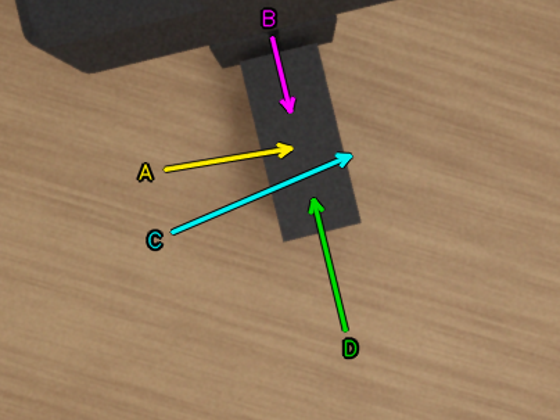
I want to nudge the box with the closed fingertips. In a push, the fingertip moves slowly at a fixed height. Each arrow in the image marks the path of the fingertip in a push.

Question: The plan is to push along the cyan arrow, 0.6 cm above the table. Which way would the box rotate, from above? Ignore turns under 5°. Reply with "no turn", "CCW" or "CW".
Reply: CCW

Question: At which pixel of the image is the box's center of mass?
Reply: [300, 148]

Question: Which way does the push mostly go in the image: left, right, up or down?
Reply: right

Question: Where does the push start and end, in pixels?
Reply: From [172, 232] to [349, 156]
